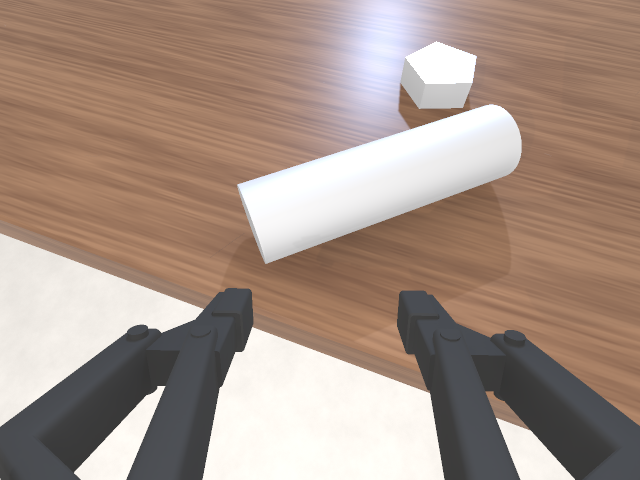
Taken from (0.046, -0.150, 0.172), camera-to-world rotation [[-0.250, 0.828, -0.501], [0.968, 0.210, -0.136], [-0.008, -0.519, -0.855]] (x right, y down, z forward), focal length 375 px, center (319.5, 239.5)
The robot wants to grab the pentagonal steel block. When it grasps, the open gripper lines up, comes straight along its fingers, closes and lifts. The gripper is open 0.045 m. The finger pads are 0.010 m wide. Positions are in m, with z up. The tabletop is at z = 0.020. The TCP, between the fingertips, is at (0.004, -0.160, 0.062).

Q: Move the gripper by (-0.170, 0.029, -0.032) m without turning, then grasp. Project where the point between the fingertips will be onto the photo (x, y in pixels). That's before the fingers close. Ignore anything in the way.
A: (441, 78)

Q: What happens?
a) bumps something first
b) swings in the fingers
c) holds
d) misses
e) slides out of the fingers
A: c

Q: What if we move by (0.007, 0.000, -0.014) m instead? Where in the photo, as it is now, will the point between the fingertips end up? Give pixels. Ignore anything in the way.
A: (319, 343)

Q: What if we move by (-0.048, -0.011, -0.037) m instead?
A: (328, 236)

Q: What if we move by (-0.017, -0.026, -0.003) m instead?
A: (263, 249)
